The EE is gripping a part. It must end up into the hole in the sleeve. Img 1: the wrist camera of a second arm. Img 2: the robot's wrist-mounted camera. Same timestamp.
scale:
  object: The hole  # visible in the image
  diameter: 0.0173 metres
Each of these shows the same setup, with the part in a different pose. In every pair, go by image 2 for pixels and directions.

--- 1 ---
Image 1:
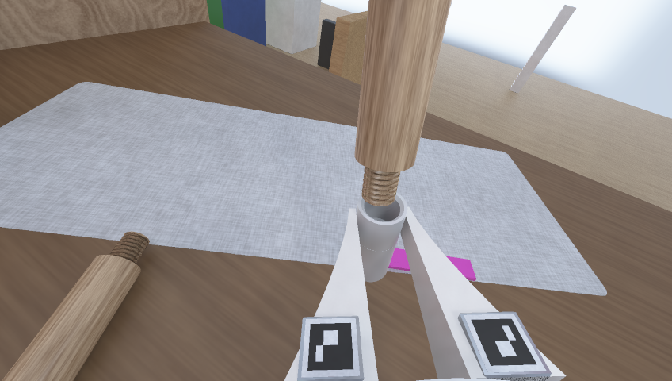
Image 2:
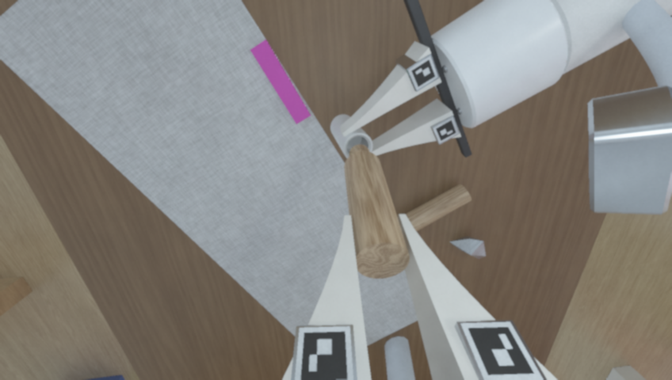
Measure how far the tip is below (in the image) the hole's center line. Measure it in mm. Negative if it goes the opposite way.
+3

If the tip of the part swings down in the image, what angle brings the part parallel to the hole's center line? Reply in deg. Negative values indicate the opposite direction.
+5

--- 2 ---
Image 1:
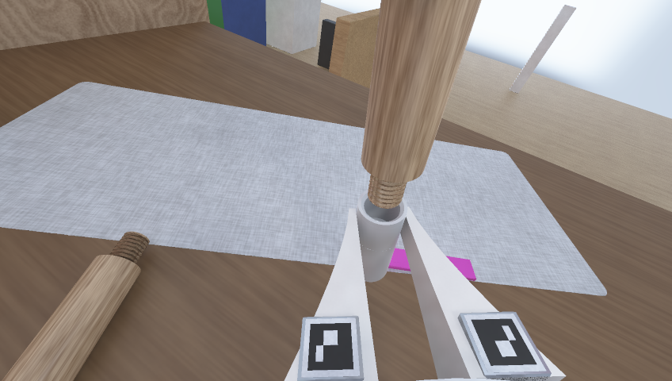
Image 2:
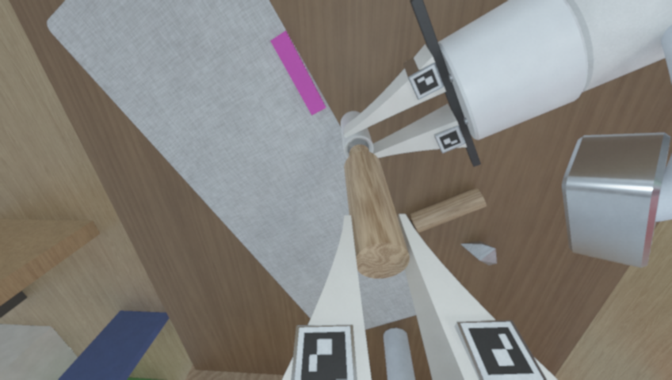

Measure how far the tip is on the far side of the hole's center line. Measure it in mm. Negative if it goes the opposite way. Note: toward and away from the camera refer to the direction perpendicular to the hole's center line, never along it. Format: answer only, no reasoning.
0

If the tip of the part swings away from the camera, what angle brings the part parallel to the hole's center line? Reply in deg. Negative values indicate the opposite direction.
0

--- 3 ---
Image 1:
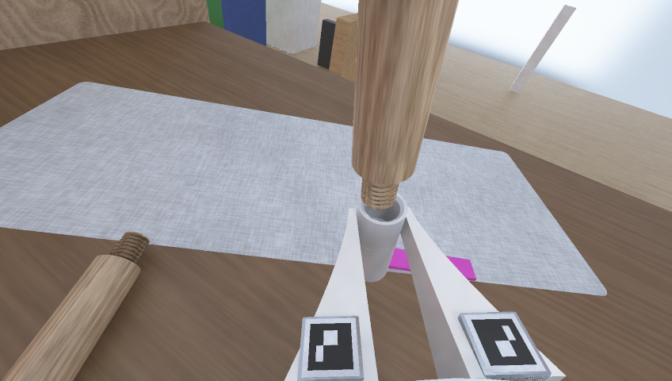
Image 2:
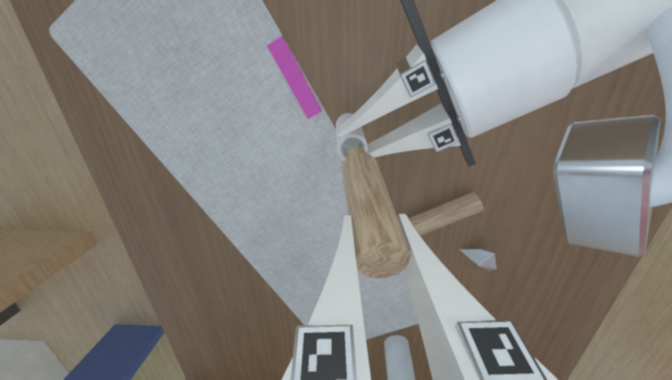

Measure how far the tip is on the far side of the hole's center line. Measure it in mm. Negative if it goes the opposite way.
+3

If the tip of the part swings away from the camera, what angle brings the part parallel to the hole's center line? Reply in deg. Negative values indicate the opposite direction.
+2
